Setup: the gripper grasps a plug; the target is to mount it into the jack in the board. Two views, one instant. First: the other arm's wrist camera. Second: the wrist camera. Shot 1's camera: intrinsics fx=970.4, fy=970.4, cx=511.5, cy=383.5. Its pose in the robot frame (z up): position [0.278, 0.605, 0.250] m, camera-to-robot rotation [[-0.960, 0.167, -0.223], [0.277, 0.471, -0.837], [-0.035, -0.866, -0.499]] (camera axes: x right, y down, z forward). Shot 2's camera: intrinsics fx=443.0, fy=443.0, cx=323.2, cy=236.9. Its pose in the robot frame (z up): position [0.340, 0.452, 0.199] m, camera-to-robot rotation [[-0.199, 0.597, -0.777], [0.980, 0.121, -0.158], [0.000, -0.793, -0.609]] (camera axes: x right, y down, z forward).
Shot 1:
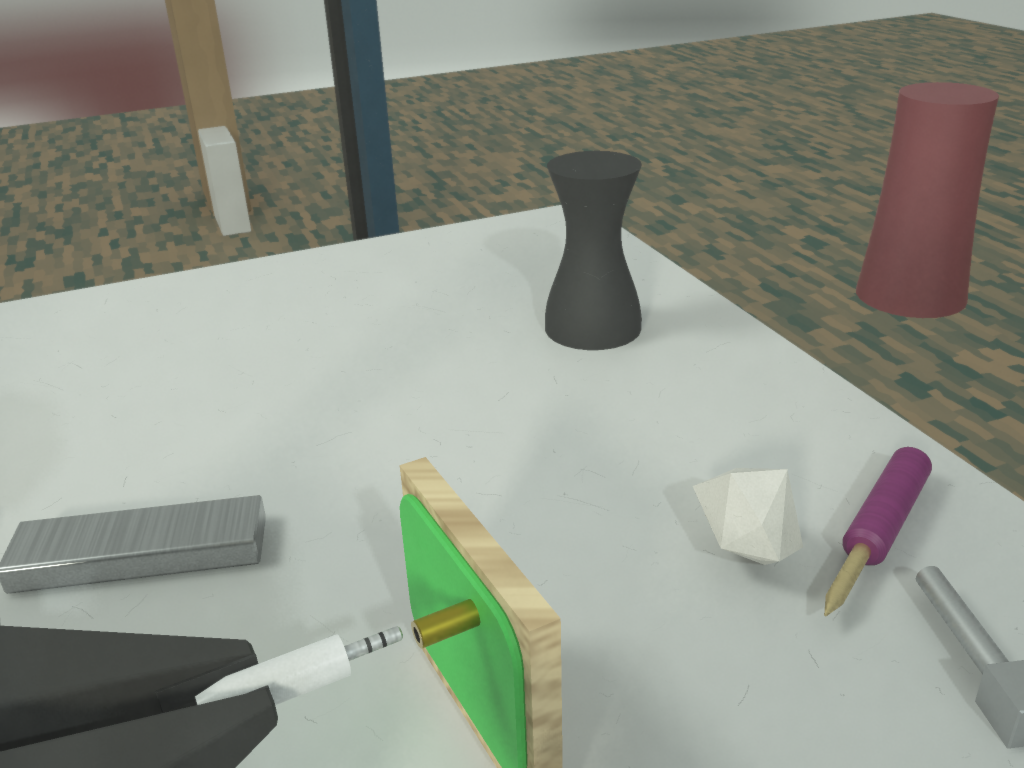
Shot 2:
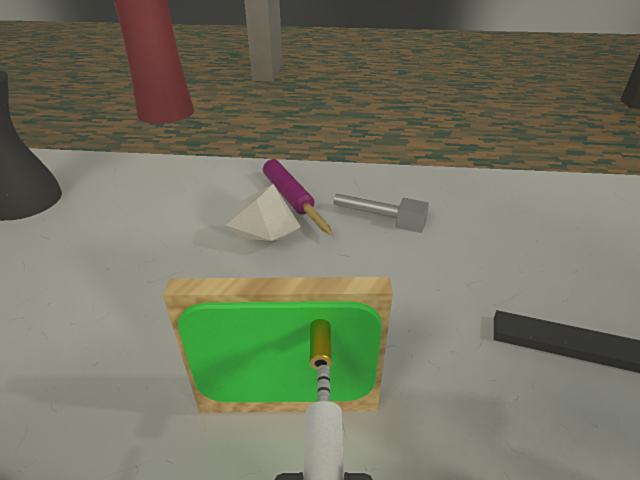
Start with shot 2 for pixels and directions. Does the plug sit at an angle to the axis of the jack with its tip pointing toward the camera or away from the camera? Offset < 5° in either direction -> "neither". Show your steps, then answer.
Tip at (323, 367)
30 mm back along its center line: (323, 472)
If it were straight, that would be at (325, 472)
The difference has a component of 0.4 px away from the camera
At about 1.95 px/mm, that's 0.4 / 1.95 = 0.2 mm
Its rear end leans asin(0.2 / 30) = 0° that way
=> neither

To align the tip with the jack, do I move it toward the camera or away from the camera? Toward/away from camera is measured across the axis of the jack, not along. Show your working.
Shot 2: tip at (323, 367), jack at (320, 363)
Shot 1: tip at (401, 632), jack at (416, 634)
Let g be the gap along the axis, d the offset away from shot 2's camera, and s the offset to the right in shot 2
s ≈ 0.9 mm
In shot 2 it looks 1.2 mm out along the axis: 0.8 g + 0.6 d = 1.2
In shot 1 it looks -1.9 mm across the axis (down is positive): 0.7 d + 0.71 s = -1.9
Solving: g = 4.2 mm, d = -3.6 mm
=> away

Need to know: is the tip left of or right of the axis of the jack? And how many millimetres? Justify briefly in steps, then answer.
Tip at (323, 367), jack at (320, 363)
Gap along the axis ≈ 4.1 mm
Pushed straight in, it lands at (323, 356)
Its miss has a component of 2.9 px right
Scale that way ≈ 3.28 px/mm
Offset = 2.9 / 3.28 = 0.9 mm
=> right, 0.9 mm
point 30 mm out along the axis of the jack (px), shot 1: (293, 683)
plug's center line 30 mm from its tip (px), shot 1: (274, 681)
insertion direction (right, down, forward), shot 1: [0.88, -0.26, 0.39]
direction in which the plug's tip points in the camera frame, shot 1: [0.89, -0.26, 0.38]
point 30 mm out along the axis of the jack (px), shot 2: (321, 462)
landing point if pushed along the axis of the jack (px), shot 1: (417, 626)

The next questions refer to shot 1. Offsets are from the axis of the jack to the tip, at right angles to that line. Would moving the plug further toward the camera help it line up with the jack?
No

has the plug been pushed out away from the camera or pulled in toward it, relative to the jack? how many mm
pulled in toward the camera, 3.1 mm

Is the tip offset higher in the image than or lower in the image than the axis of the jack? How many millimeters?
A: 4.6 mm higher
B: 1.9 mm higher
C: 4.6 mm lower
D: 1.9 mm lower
B

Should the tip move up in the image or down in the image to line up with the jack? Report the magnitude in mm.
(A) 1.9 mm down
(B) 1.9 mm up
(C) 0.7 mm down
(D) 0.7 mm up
A
